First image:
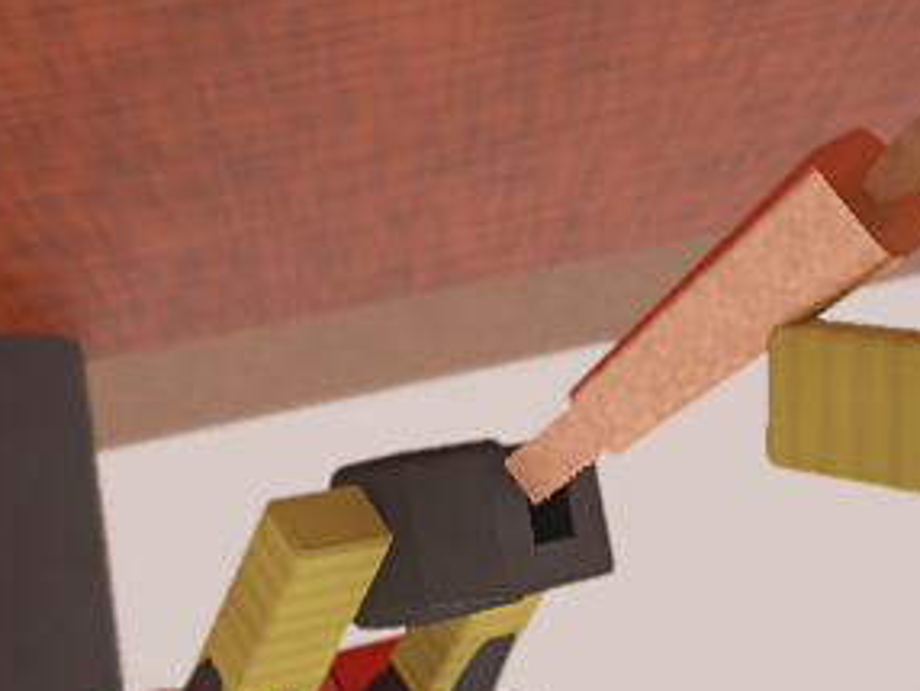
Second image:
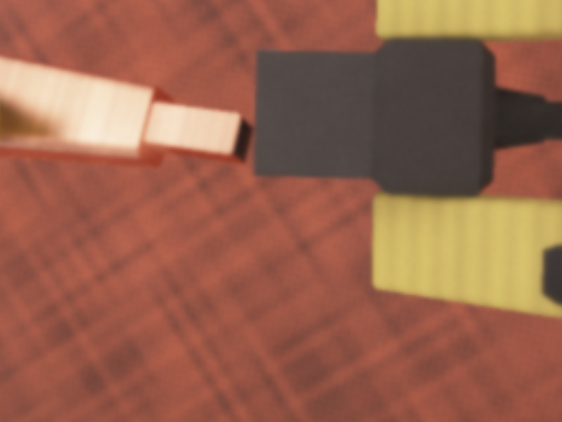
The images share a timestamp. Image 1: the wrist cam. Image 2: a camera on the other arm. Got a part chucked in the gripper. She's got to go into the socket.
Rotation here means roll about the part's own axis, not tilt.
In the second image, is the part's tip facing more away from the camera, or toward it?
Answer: Toward

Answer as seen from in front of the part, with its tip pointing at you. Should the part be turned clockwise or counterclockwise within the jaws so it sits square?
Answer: Counterclockwise
